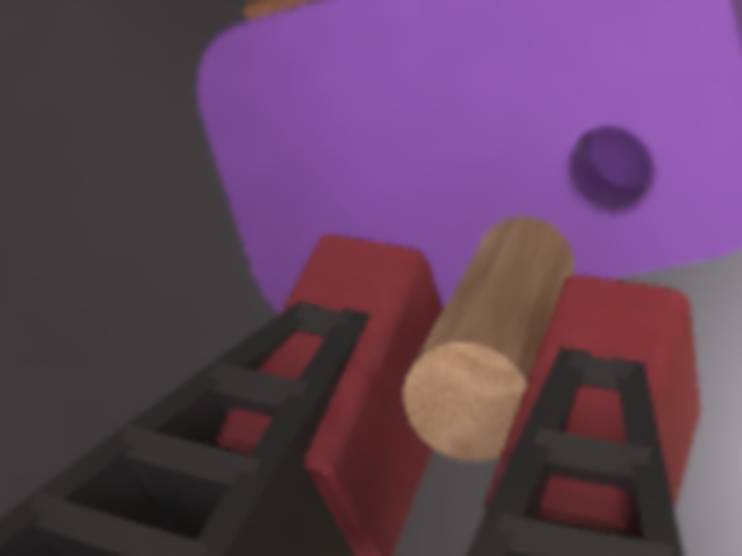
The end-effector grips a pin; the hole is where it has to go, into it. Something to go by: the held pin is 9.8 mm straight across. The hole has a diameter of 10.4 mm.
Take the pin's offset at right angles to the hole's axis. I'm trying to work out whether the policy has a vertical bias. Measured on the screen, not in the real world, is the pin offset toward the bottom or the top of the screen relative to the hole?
Bottom
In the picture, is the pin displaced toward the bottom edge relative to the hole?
Yes
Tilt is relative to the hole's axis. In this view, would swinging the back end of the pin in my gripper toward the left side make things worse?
No
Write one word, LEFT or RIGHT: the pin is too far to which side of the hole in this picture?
LEFT
